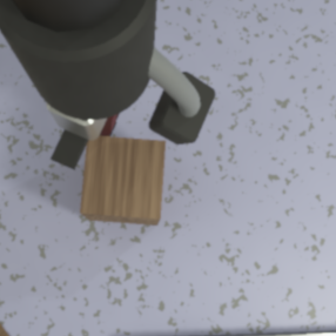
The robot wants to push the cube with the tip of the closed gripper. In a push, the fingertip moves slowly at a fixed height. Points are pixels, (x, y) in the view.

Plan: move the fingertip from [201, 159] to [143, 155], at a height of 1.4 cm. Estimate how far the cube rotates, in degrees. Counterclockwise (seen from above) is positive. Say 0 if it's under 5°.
29
